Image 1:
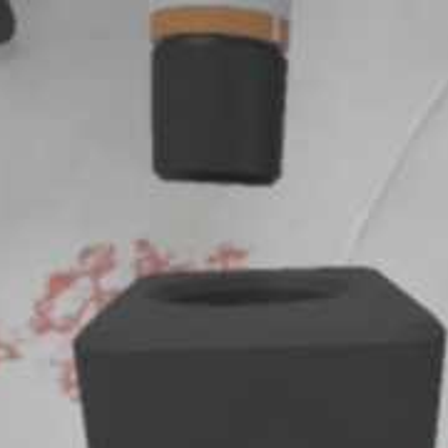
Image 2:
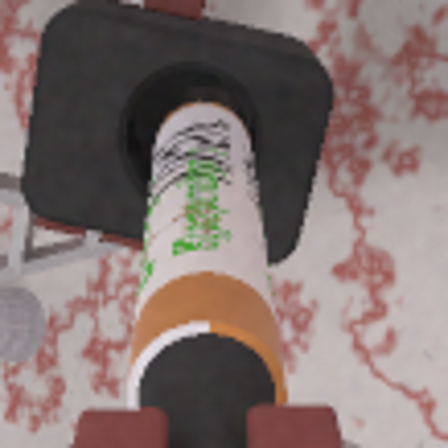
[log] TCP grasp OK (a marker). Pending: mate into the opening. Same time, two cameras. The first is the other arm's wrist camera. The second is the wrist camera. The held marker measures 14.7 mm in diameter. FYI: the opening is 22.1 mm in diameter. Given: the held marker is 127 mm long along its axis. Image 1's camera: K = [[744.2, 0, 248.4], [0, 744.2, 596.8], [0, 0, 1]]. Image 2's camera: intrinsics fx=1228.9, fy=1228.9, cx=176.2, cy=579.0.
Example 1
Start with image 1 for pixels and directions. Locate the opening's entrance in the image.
(248,289)

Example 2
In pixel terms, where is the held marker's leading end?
(216,183)

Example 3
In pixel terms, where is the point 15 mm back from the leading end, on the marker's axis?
(220,19)

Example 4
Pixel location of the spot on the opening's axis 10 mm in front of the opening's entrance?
(245,194)

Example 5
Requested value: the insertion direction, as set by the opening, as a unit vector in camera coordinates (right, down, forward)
[0.03, 0.87, 0.49]

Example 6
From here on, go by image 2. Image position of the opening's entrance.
(190,140)

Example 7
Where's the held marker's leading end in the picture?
(202,132)

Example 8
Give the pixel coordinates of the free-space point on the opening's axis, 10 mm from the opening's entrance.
(189,149)

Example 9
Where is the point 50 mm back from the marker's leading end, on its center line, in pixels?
(203,224)

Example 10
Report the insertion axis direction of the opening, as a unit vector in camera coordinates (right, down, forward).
[0.03, -0.47, 0.88]

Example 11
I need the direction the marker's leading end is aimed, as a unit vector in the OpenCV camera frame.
[0.01, -0.54, 0.84]

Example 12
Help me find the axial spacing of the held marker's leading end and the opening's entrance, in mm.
11.1 mm

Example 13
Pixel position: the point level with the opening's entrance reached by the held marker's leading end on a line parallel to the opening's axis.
(203,122)

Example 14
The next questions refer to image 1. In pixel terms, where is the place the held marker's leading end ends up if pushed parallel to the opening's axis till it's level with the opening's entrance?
(221,288)

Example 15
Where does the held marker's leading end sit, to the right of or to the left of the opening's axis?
Left

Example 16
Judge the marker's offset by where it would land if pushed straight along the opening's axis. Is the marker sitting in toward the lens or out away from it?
out

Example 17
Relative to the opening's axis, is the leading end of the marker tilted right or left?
Left

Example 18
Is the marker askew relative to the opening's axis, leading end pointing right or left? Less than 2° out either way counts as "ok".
Left

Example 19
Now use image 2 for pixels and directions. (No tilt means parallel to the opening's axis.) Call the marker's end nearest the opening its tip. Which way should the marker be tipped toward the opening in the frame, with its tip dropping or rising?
dropping

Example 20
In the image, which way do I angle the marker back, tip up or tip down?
Tip down
